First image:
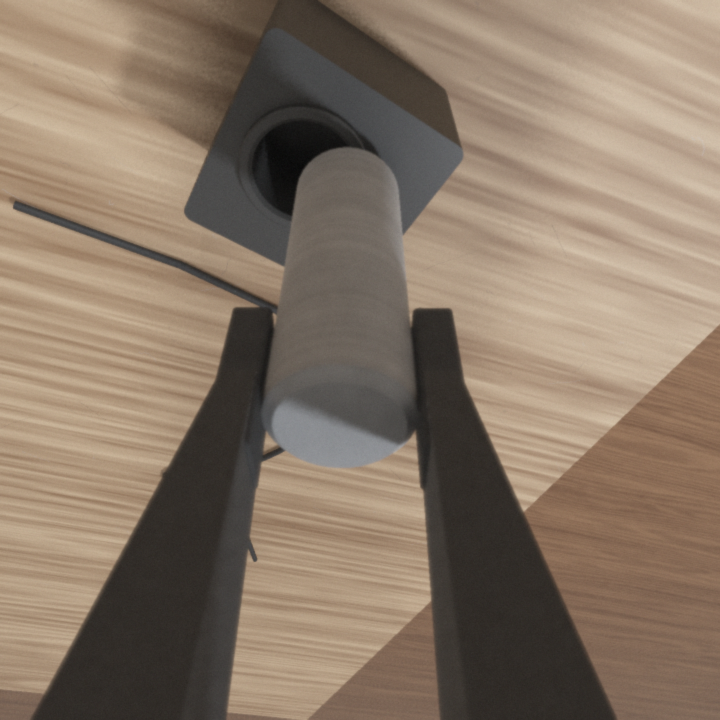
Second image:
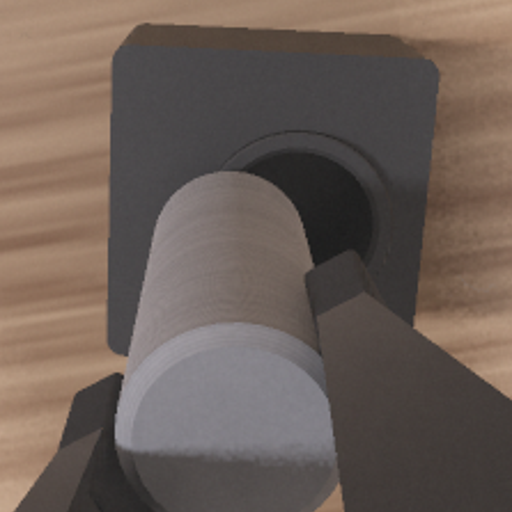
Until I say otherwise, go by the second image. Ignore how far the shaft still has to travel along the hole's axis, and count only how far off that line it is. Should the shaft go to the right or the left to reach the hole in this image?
The right
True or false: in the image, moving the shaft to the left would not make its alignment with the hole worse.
False
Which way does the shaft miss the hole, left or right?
left
